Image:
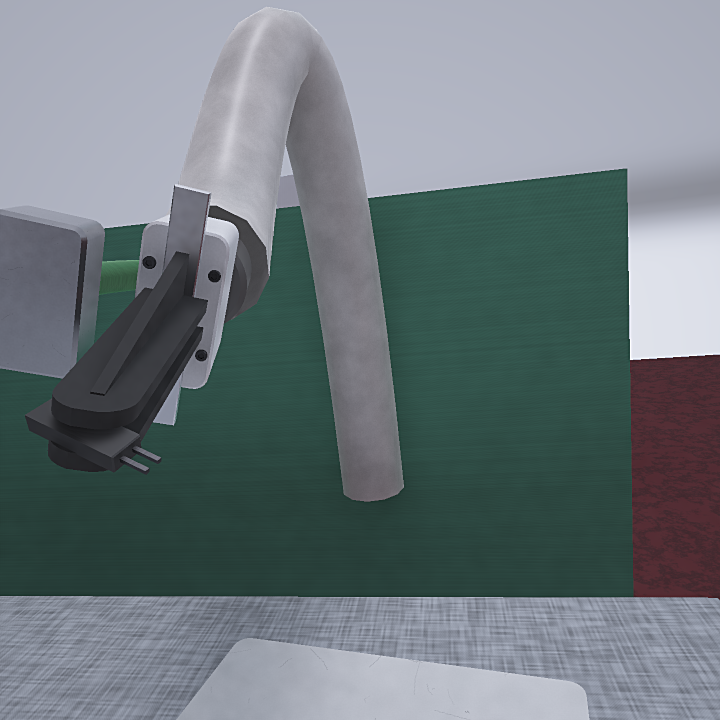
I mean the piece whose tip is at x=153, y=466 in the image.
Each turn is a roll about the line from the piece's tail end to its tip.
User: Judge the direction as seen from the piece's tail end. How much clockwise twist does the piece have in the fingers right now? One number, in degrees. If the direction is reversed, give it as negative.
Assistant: +18
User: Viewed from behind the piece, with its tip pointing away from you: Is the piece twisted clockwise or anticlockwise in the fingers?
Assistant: Clockwise
